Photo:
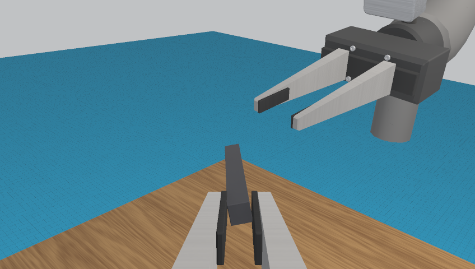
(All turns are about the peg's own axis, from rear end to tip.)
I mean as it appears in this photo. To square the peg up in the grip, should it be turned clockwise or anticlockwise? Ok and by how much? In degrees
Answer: 10 deg clockwise
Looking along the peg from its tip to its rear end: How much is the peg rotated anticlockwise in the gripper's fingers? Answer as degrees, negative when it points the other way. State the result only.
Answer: -10
